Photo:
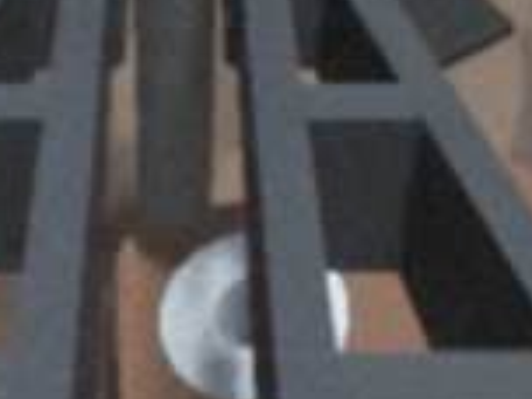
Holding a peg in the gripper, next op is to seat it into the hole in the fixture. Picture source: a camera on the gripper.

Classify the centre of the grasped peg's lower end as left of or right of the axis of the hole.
Left

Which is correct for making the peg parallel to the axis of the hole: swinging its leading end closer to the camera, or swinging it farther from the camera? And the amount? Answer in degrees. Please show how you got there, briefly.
If it were straight, the peg would be seen about 38° from end-on
It's seen about 41° from end-on
Its top leans 41 - 38 = 3° farther from the camera, so its leading end points closer to the camera
=> Farther, 3 degrees

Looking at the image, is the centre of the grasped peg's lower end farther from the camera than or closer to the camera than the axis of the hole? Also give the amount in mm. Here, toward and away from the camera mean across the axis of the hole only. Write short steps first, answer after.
Leading end at x=175, y=200, hole at x=252, y=312
Gap along the axis ≈ 7.8 mm
Pushed straight in, it lands at x=186, y=241
Its miss has a component of 86.3 px farther from the camera
Scale that way ≈ 7.79 px/mm
Offset = 86.3 / 7.79 = 11.1 mm
=> Farther, 11.1 mm
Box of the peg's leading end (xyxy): [138, 172, 211, 229]
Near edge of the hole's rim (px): x=262, y=347
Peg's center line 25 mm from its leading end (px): x=175, y=29
